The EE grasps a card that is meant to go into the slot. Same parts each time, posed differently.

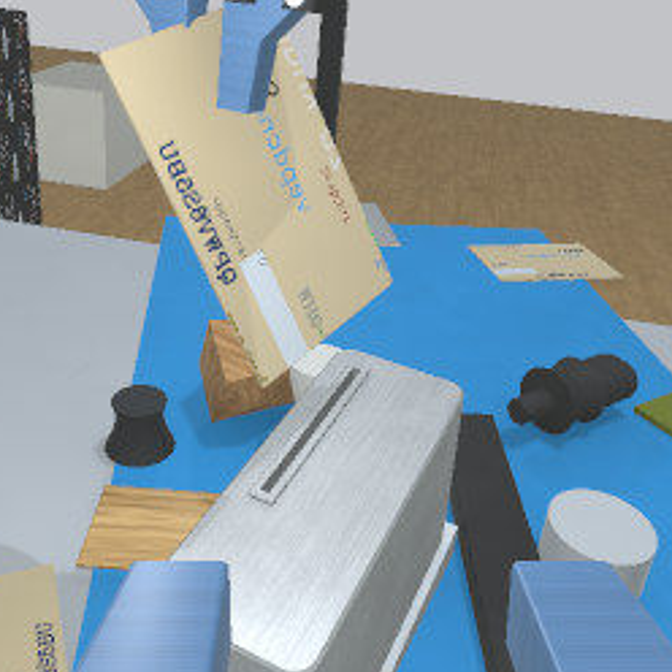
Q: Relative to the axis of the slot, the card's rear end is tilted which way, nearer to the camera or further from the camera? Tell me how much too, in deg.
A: Further, 15°
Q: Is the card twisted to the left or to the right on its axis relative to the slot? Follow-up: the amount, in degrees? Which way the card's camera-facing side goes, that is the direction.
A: Left, 14°
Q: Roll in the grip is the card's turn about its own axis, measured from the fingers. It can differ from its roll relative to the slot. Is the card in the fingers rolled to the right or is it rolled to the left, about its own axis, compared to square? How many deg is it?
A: Left, 14°
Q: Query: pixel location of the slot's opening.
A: (315, 423)
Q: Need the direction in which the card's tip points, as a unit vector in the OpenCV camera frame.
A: [0.40, 0.88, 0.24]

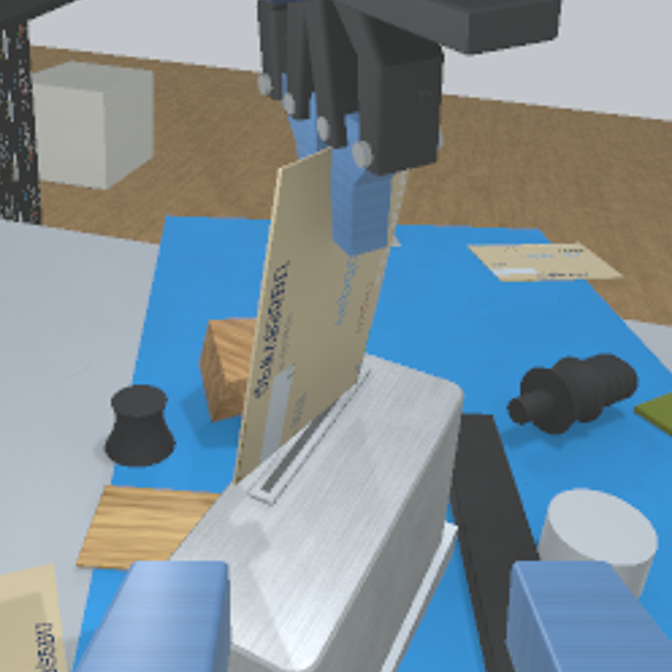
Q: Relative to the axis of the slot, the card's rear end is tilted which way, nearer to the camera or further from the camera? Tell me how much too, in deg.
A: Nearer, 1°
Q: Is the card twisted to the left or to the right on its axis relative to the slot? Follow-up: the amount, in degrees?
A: Left, 9°
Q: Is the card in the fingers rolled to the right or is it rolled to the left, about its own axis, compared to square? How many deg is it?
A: Right, 29°
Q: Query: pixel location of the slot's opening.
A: (315, 423)
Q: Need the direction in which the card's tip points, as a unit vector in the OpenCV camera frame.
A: [-0.15, 0.83, 0.53]

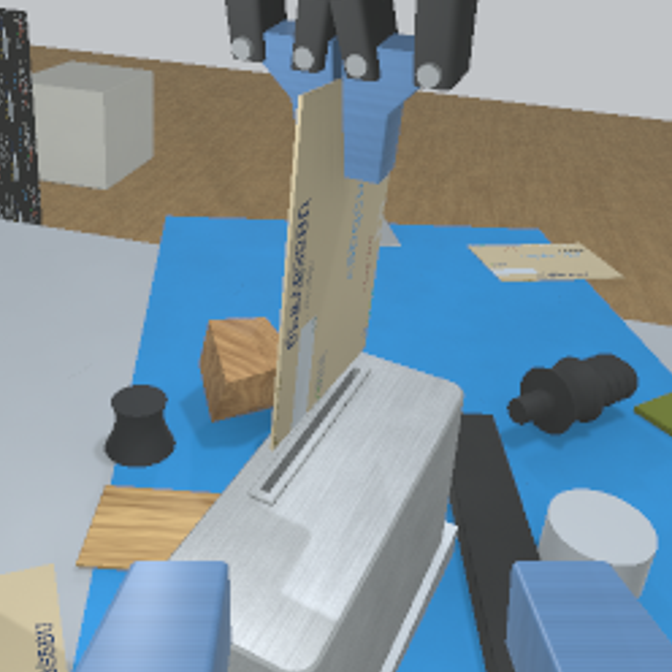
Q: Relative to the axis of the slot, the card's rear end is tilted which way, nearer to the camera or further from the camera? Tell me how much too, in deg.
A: Further, 4°
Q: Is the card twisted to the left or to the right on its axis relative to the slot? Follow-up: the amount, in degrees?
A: 0°
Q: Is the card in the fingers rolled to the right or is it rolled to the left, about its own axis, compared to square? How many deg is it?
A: 0°
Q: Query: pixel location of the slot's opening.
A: (315, 423)
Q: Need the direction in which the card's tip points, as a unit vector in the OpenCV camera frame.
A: [-0.08, 0.89, 0.45]
